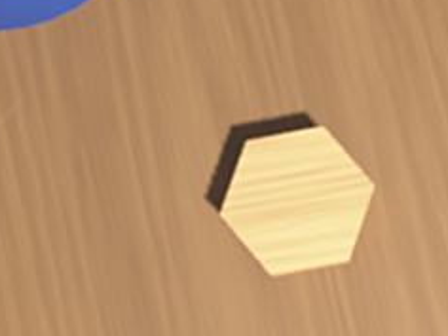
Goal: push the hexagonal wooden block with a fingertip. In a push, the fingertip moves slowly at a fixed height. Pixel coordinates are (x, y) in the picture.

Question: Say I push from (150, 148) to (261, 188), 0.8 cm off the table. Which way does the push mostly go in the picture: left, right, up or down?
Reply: right

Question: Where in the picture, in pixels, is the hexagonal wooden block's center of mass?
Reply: (298, 202)

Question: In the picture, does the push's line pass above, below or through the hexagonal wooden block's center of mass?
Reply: Through it

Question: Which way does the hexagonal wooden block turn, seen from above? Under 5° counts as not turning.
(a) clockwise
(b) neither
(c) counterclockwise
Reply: b
